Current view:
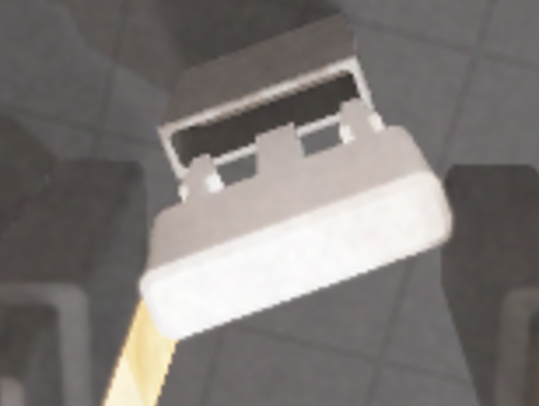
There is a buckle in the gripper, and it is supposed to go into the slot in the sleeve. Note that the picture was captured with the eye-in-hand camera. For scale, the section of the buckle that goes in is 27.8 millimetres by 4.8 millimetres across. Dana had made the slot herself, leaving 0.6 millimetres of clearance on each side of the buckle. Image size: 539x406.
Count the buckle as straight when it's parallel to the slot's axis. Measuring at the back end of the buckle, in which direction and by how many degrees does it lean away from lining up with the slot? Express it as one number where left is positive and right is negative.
-2.8°
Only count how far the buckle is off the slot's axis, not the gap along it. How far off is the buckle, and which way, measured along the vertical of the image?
1.1 mm toward the bottom
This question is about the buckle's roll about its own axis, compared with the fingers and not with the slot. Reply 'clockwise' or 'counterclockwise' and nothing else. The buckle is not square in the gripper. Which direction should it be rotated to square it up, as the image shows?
clockwise
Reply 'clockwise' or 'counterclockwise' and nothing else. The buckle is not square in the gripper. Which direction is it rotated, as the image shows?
counterclockwise
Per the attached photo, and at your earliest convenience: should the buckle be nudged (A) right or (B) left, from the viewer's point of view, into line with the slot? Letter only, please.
B
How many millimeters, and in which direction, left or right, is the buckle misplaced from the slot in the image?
2.4 mm, right
